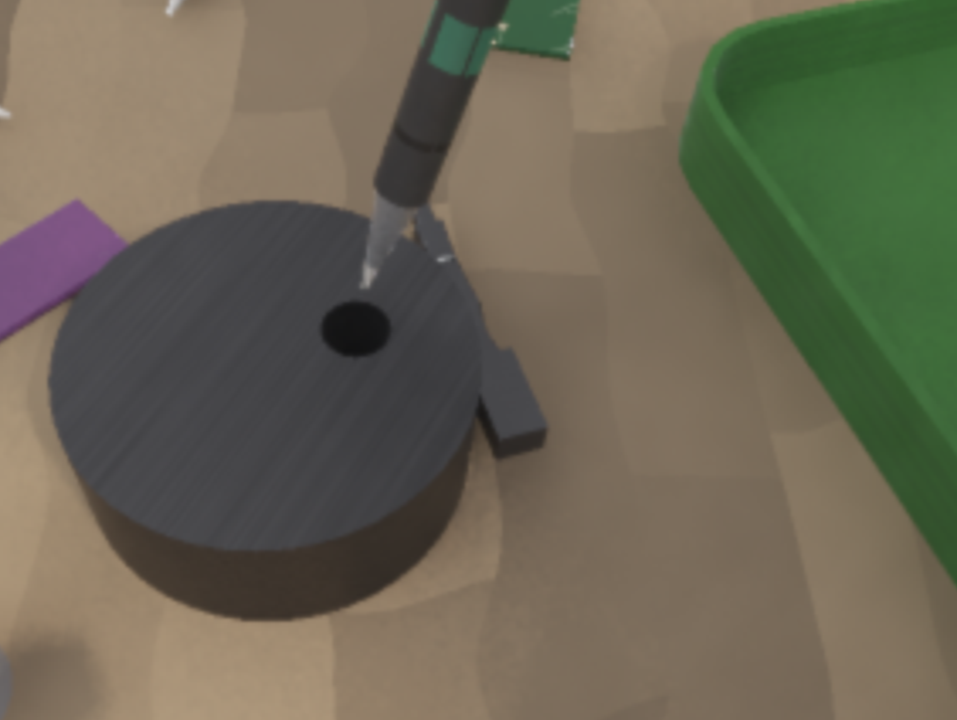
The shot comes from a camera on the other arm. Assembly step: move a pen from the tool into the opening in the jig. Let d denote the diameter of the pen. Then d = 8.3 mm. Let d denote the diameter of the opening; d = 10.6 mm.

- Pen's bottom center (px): (364, 286)
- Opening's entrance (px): (355, 328)
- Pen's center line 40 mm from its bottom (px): (448, 64)
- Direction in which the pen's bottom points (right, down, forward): [-0.31, 0.63, 0.72]
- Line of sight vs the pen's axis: 47.9°
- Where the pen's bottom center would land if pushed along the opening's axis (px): (364, 291)
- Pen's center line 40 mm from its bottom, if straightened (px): (363, 74)

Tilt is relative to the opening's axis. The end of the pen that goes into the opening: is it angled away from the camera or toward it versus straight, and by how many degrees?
Toward the camera, 6.1°

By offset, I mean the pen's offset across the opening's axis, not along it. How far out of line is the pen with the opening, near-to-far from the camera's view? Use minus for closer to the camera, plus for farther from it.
+7.2 mm

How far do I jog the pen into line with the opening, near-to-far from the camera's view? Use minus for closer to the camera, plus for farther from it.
-7.2 mm

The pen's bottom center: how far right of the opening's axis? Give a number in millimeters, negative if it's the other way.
+1.4

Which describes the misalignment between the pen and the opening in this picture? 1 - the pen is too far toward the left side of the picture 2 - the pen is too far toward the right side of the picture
2

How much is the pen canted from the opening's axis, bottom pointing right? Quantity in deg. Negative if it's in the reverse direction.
-15.4

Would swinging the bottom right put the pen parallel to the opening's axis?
Yes
